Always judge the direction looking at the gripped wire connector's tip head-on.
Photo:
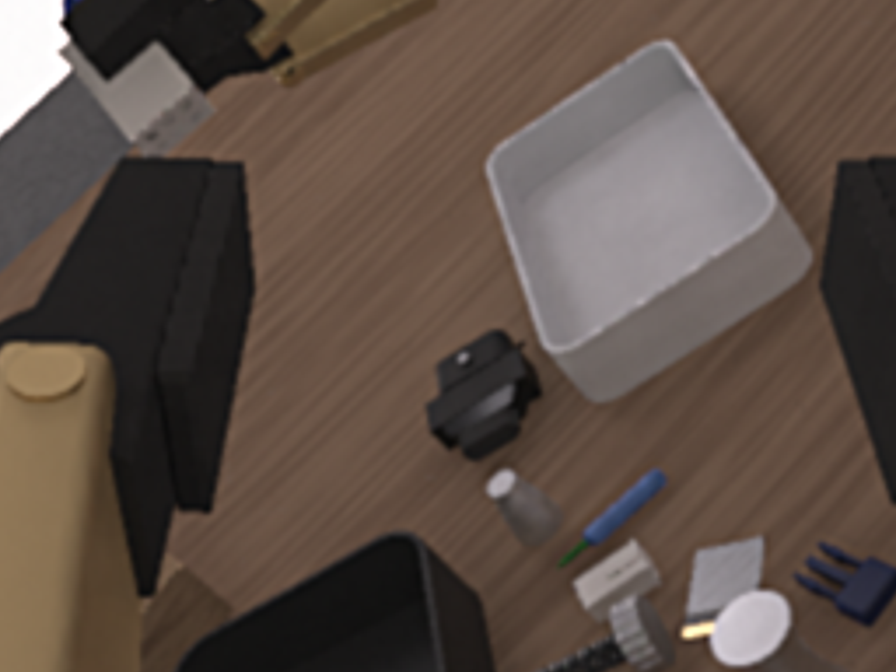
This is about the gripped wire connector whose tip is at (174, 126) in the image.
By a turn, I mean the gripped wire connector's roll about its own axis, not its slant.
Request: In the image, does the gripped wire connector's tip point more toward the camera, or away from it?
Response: toward
